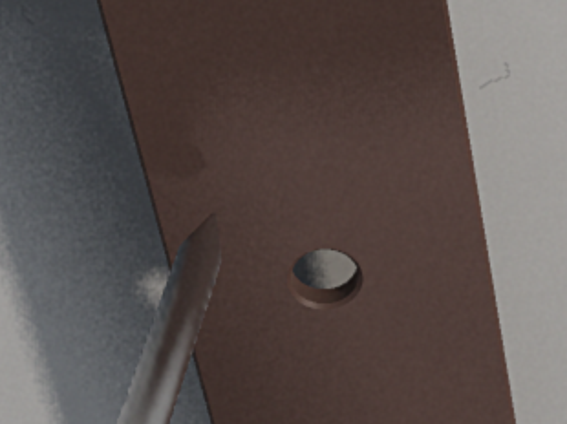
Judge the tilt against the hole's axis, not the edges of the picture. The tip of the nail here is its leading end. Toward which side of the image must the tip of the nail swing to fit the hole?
Left
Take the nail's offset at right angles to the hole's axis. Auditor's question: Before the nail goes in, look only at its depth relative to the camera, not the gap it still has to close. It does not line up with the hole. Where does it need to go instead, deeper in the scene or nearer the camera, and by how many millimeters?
Deeper in the scene, 11.3 mm
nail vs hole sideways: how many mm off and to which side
9.5 mm, left
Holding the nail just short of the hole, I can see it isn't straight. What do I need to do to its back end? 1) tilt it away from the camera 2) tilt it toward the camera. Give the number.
2
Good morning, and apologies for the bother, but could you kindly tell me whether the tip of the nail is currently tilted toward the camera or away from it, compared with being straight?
Toward
